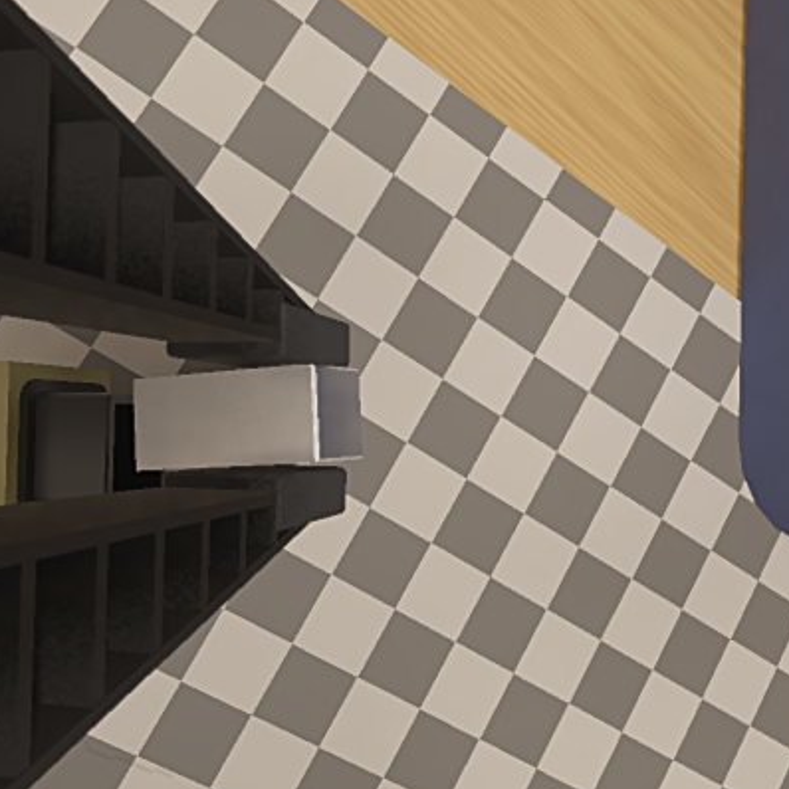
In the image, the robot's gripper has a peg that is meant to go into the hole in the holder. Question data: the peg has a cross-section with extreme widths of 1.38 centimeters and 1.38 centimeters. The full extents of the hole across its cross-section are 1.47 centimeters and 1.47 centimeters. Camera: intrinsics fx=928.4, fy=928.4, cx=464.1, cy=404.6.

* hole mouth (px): (139, 448)
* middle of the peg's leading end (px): (163, 424)
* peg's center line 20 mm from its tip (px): (270, 417)
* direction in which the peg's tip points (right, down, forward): [-0.93, 0.06, 0.37]
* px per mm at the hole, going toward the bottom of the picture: 6.1
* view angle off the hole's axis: 59 deg

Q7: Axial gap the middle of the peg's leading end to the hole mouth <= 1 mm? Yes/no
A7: no
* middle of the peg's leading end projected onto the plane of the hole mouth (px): (123, 423)
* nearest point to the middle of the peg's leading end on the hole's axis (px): (177, 449)
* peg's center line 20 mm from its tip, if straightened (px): (281, 427)

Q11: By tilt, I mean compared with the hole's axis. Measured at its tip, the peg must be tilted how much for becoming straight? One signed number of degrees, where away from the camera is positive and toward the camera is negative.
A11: -10°

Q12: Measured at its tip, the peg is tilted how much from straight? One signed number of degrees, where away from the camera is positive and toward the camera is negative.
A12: +10°

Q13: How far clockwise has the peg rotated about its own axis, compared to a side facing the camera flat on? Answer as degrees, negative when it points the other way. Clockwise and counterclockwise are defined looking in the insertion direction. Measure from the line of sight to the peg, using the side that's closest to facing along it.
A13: +2

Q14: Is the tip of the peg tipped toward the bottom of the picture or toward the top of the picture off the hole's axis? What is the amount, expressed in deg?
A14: 4 deg down

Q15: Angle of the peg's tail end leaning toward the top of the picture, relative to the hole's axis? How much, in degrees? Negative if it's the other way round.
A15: +4

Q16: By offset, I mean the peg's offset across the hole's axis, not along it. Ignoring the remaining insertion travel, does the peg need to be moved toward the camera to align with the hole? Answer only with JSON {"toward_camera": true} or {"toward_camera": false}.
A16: {"toward_camera": false}
